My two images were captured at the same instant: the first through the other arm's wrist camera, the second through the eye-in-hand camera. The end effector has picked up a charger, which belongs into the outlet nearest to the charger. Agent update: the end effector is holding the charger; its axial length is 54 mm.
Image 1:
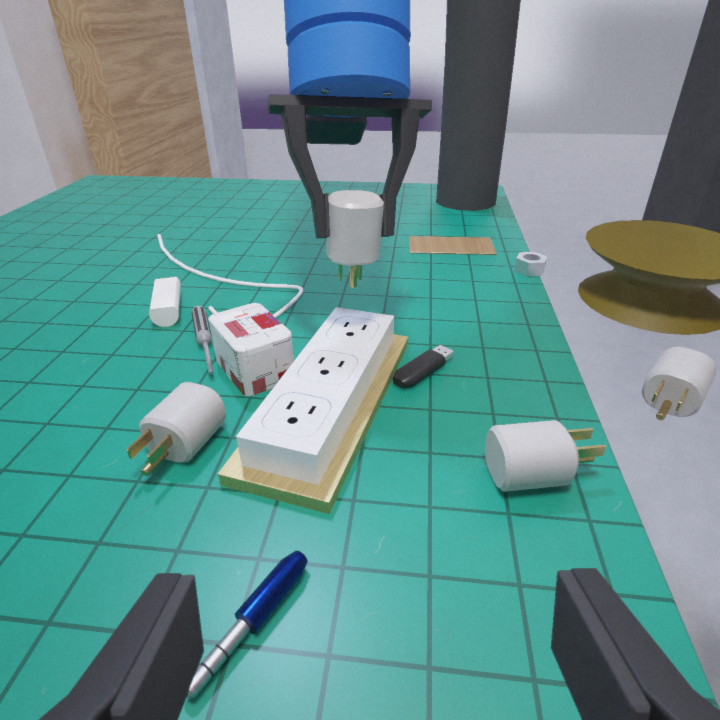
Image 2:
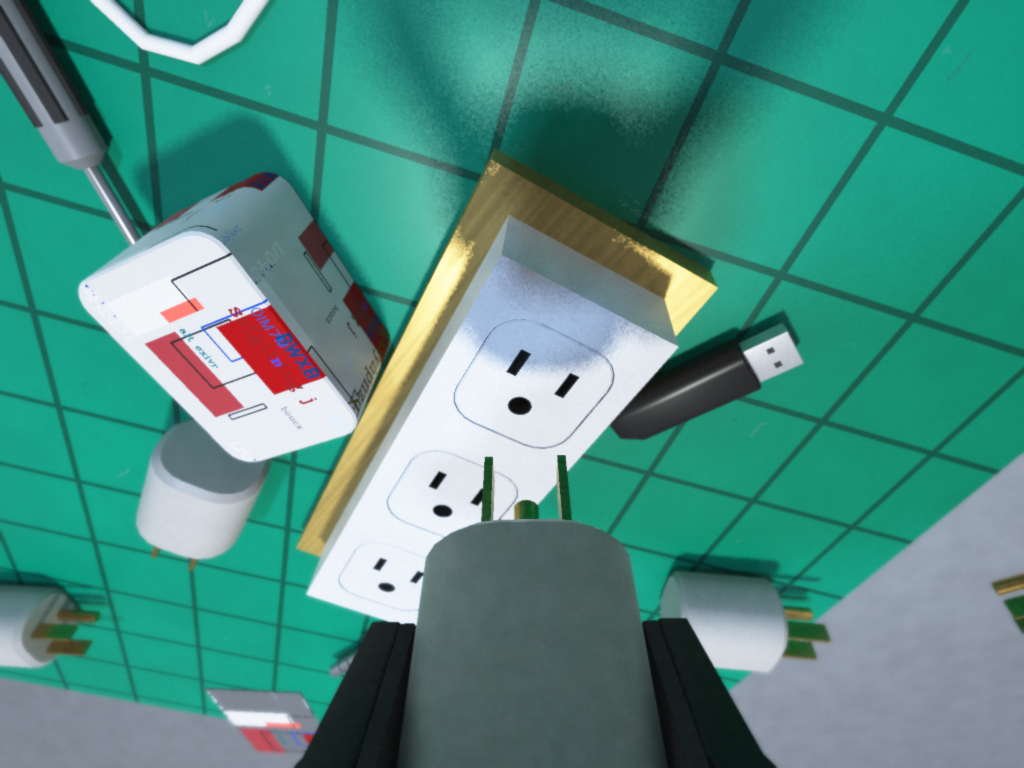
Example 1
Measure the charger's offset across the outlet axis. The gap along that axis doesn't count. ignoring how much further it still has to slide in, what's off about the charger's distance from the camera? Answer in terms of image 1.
it's too far

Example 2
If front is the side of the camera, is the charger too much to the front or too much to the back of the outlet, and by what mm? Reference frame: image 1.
Too much to the back, 3.6 mm.

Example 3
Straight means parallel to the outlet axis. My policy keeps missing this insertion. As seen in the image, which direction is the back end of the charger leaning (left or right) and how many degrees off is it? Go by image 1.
Right, 4 degrees

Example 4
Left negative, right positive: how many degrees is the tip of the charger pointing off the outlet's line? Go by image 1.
-4°

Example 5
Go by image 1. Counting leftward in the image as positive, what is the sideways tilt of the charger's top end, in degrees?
-4°

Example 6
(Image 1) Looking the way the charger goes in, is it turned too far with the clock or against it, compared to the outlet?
Against it
